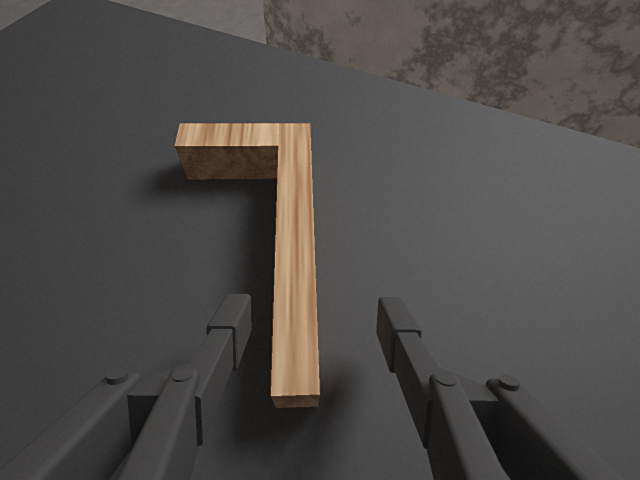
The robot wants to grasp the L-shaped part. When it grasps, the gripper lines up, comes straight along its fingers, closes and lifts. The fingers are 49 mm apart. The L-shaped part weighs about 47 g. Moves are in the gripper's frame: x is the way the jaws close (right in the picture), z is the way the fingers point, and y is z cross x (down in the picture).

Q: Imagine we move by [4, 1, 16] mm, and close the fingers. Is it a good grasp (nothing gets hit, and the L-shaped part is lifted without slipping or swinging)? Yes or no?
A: Yes

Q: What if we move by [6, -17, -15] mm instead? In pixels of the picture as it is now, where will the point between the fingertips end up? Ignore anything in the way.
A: [331, 286]

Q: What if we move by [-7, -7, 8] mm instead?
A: [296, 289]
